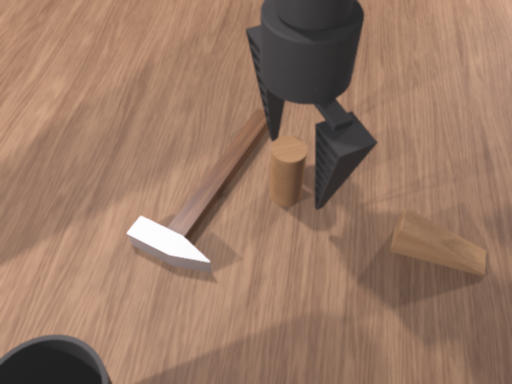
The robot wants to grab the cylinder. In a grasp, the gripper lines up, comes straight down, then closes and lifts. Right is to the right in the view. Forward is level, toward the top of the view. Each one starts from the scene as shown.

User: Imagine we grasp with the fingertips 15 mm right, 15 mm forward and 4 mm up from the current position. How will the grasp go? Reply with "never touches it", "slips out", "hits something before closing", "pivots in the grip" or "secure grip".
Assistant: never touches it

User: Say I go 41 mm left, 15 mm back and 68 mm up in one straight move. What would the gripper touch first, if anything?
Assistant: Nothing

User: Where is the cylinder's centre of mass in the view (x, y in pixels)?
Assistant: [287, 172]

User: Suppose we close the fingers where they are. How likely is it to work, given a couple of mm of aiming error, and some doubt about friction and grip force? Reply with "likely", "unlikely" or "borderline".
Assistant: likely

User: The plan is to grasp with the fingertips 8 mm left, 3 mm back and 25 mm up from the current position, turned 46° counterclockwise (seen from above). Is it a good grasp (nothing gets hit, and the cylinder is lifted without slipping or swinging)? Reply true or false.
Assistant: true

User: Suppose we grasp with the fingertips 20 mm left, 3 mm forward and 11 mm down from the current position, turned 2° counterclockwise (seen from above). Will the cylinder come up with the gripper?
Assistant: Yes.

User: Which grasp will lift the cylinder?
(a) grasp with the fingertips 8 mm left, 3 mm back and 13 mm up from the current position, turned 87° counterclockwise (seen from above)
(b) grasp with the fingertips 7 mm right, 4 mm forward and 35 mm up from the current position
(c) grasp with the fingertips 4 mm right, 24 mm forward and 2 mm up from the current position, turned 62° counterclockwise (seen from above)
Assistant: (a)

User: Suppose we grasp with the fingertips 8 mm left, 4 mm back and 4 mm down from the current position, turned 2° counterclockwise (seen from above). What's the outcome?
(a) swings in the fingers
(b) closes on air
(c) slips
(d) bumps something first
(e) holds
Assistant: e

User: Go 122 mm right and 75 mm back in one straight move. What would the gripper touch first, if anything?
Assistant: Nothing

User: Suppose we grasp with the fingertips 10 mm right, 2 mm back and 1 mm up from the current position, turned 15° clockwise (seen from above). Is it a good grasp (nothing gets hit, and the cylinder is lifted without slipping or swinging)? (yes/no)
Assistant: no
